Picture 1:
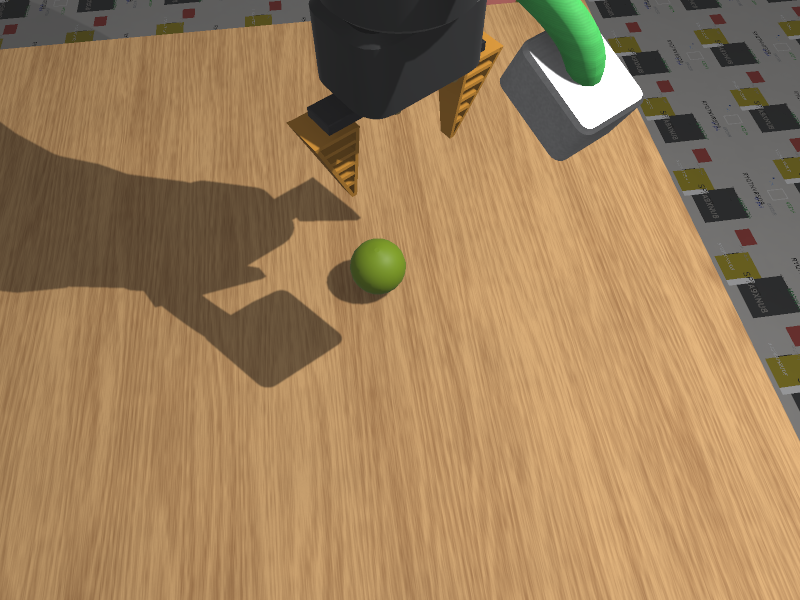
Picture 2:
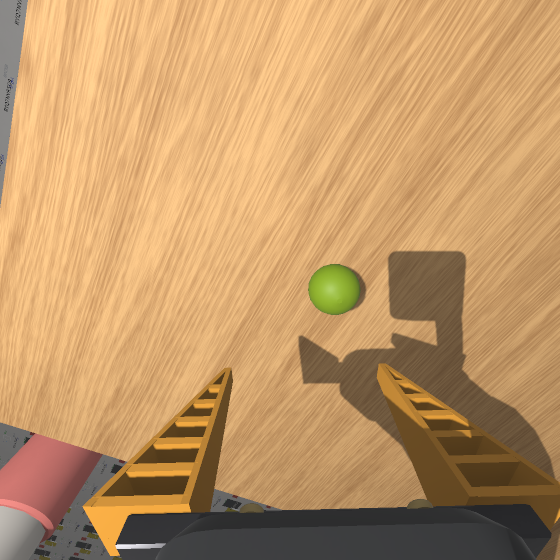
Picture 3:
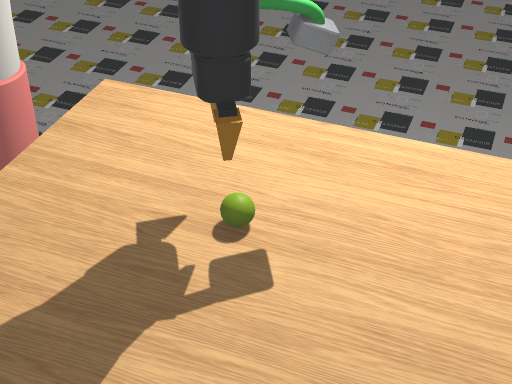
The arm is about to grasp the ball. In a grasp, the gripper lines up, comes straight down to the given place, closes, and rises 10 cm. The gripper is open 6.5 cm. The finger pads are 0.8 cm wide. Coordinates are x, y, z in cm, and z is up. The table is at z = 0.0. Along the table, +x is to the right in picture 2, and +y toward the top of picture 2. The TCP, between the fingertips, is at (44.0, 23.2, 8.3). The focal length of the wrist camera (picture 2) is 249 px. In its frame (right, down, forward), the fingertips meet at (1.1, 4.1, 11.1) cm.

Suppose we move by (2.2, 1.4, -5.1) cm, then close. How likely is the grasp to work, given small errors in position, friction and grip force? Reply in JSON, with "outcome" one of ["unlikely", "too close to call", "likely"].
{"outcome": "unlikely"}

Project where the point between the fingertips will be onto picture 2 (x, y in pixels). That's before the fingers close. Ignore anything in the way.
(332, 294)
